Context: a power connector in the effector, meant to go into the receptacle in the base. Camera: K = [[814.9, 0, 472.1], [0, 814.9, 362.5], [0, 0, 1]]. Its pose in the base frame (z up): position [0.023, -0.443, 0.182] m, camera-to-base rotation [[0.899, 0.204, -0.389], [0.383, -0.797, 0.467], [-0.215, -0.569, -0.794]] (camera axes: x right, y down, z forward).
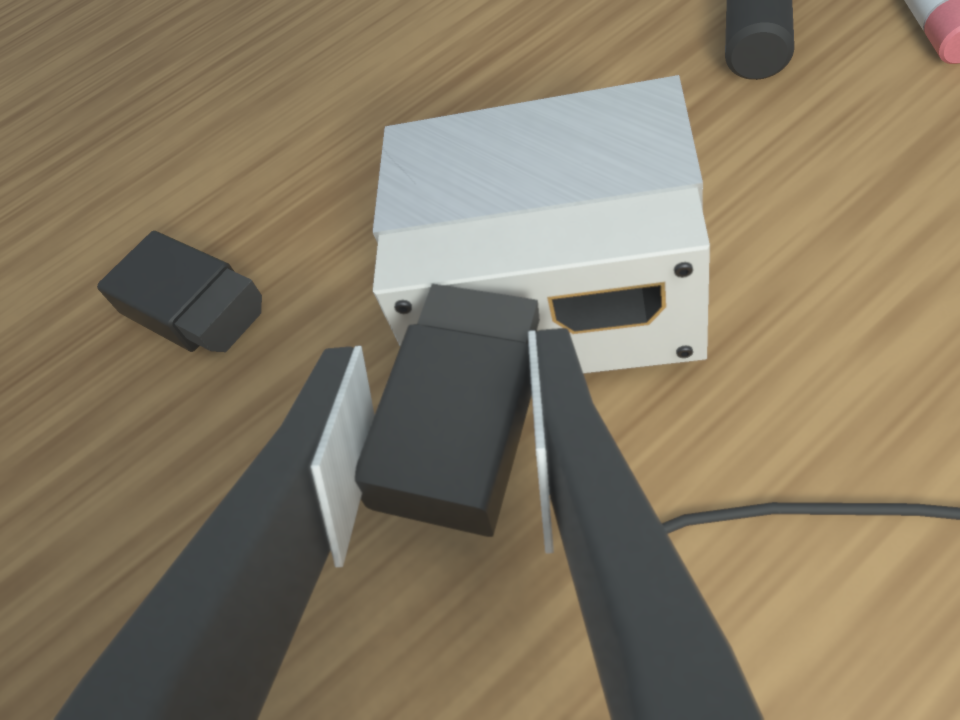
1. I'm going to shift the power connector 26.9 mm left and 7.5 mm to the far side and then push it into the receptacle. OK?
Not yet. That move goes the wrong way. Swing the power connector's rear end 15.4 degrees right and 4.3 degrees to the near side, pivoting on its tip. Turn it 6.0 degrees counterclockwise, as seen from its rear end. Move the power connector 26.9 mm right and 7.5 mm to the far side. Then push it straight in.
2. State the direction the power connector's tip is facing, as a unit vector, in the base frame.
[-0.11, 0.99, 0.04]
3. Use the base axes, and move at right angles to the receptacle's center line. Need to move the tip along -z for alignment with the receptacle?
Yes
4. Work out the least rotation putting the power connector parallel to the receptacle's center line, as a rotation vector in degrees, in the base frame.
[-2, -1, 16]
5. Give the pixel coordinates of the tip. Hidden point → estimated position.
[487, 307]
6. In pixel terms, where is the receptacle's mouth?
[608, 310]
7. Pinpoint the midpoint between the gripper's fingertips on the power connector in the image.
[450, 382]
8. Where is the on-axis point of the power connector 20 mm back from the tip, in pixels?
[462, 384]
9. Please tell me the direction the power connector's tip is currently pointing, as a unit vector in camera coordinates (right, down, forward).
[0.27, -0.84, 0.47]
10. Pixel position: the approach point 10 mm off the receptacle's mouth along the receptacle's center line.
[611, 345]
